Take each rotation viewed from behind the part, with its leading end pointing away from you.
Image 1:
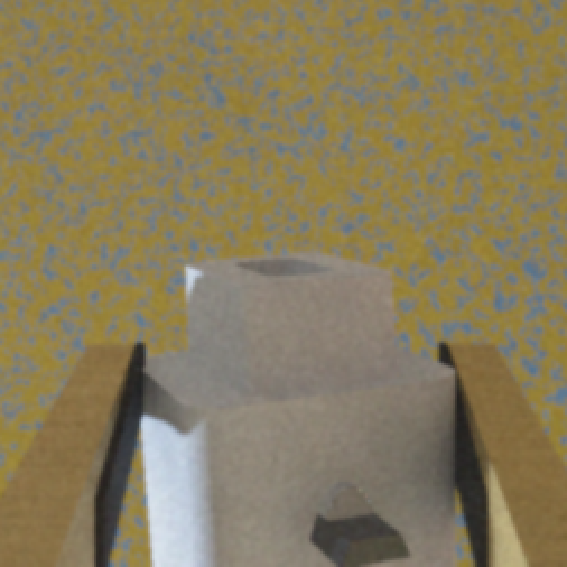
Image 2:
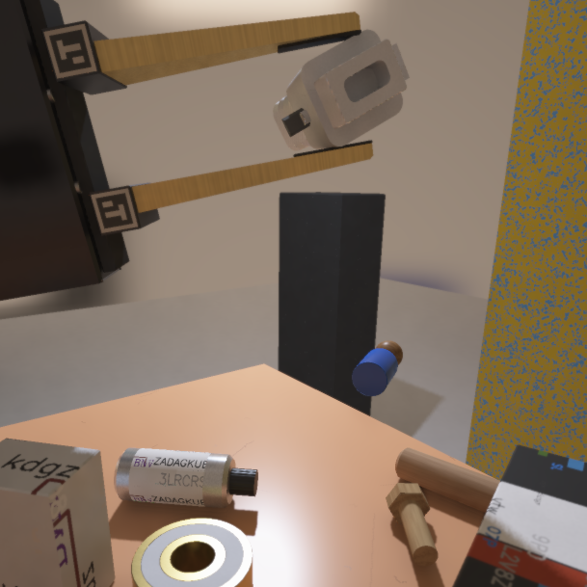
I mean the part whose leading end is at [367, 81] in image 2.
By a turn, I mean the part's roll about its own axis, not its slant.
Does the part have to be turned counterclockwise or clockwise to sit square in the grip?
Counterclockwise
